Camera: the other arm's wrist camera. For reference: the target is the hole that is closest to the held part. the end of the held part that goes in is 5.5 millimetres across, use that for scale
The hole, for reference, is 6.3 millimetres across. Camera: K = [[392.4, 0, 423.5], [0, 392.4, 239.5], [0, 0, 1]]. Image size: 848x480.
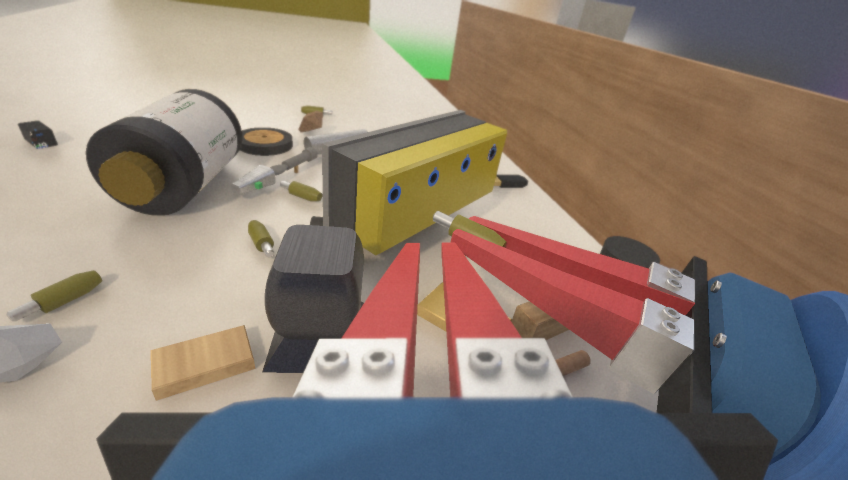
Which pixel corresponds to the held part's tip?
x=434, y=215
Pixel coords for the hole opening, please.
x=394, y=194
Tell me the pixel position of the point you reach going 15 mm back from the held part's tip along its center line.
x=461, y=228
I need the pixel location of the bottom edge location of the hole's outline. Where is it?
x=391, y=200
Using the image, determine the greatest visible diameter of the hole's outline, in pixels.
12
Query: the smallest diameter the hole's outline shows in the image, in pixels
7
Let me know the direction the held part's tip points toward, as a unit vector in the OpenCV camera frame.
[-0.84, -0.43, 0.34]
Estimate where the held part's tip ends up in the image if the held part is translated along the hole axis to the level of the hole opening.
x=394, y=194
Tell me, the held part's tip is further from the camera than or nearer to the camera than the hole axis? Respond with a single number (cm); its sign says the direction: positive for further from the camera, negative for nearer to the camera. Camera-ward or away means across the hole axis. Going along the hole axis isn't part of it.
0.00
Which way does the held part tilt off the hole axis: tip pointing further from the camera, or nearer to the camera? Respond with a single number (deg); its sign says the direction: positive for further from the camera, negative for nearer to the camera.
-8
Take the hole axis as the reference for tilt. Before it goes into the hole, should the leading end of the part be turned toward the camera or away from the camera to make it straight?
away
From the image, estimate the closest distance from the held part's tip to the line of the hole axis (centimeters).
0.01
